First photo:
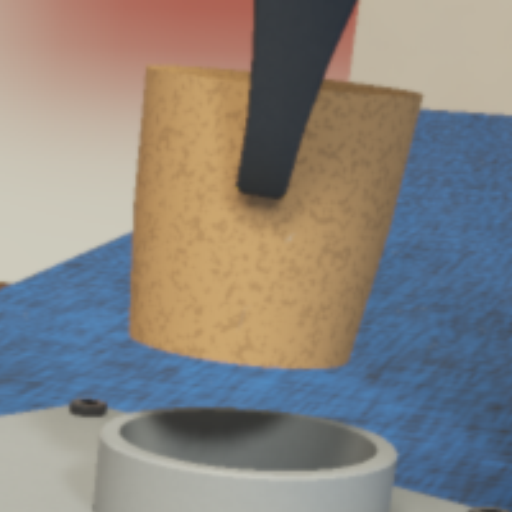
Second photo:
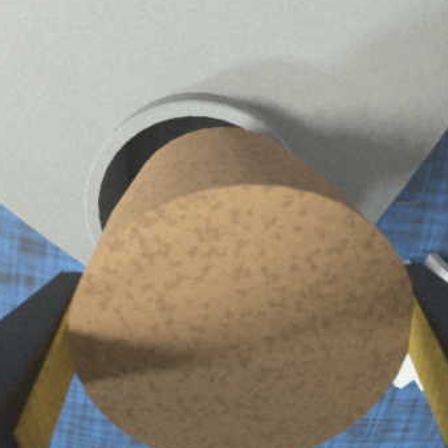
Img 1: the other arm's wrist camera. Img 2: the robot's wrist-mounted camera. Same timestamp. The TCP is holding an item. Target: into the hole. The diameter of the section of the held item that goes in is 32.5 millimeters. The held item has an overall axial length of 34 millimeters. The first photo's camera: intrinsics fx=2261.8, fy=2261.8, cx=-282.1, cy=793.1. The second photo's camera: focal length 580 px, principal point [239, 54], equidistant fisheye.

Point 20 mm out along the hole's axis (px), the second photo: [192, 258]
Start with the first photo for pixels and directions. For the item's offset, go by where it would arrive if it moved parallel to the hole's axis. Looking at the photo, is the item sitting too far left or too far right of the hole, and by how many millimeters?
Too far left, 2.5 mm
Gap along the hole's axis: 11.2 mm
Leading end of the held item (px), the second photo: [222, 218]
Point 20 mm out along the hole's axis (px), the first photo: [264, 285]
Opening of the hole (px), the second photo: [195, 211]
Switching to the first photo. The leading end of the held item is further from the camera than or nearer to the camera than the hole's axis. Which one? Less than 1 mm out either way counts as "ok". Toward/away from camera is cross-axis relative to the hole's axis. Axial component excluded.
Further
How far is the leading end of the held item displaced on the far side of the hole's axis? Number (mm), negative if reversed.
4.4
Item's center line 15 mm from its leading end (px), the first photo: [257, 230]
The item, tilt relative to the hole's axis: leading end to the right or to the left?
Left
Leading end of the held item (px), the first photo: [237, 346]
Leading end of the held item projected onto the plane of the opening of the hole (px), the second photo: [220, 196]
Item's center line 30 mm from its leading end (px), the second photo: [242, 327]
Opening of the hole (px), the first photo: [247, 439]
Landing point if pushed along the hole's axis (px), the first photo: [228, 430]
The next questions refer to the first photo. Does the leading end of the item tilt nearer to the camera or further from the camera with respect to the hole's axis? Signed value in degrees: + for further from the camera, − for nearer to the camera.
-2.2
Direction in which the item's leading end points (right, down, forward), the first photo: [-0.09, 0.93, 0.36]
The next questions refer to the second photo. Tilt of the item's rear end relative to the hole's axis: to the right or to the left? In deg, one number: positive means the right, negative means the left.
2.4
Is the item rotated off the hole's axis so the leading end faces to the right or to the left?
Left
